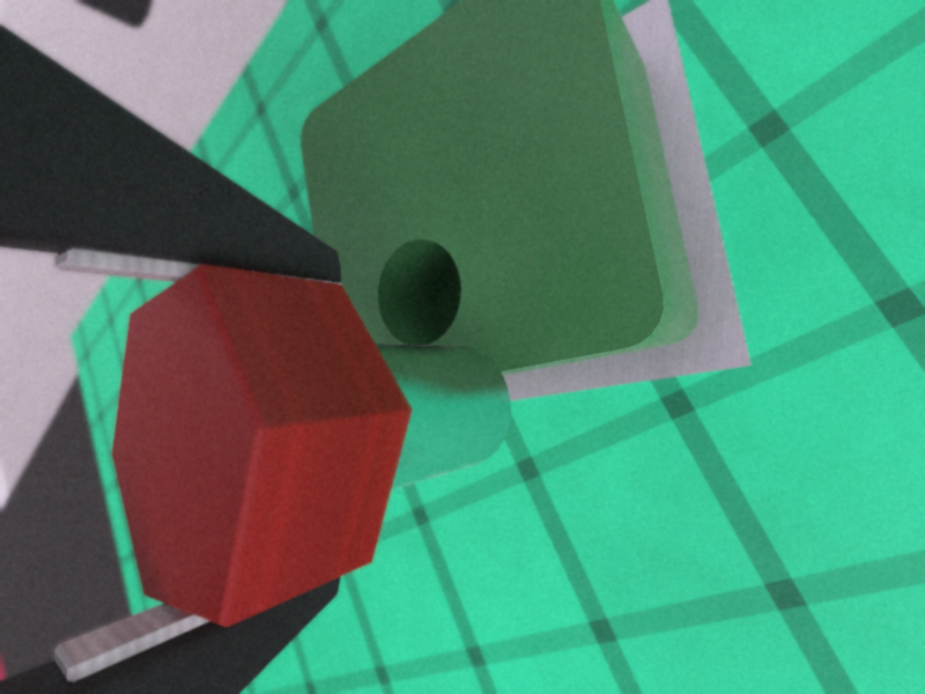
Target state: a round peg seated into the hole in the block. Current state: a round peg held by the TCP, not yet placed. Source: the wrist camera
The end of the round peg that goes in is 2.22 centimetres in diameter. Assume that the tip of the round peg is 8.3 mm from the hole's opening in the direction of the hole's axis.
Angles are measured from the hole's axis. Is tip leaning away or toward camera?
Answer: toward
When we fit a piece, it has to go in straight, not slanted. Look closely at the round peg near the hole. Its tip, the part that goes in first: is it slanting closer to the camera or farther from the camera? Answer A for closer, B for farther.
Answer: A
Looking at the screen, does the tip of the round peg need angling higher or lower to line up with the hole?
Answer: Higher
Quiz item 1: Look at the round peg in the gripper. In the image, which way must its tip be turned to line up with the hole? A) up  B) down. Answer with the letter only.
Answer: A
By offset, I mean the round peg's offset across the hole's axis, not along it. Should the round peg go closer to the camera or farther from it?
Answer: Farther
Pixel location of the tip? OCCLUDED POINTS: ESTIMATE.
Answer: (460, 405)
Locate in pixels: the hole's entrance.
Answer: (416, 292)
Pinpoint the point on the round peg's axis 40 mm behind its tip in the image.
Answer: (251, 432)
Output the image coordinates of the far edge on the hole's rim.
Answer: (377, 296)
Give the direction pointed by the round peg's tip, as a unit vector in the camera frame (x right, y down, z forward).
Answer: [0.63, 0.01, 0.78]
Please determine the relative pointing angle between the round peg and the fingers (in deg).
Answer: 2 deg
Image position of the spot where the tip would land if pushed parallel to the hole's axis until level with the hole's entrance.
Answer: (483, 400)
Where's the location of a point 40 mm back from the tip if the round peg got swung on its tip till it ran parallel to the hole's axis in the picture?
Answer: (267, 447)
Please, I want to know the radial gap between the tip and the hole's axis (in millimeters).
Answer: 28.2 mm
